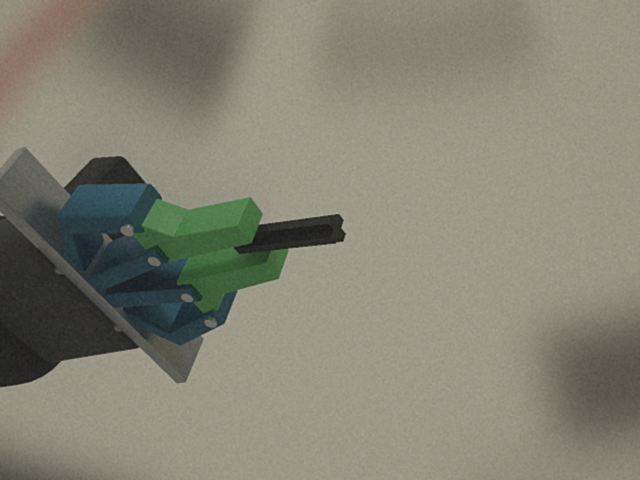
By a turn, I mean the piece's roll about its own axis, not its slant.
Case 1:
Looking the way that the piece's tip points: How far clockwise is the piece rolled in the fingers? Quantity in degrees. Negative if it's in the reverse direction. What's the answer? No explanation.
6
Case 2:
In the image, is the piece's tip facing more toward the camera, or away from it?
toward
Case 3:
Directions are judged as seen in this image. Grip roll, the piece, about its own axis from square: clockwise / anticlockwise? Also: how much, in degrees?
anticlockwise, 6 deg
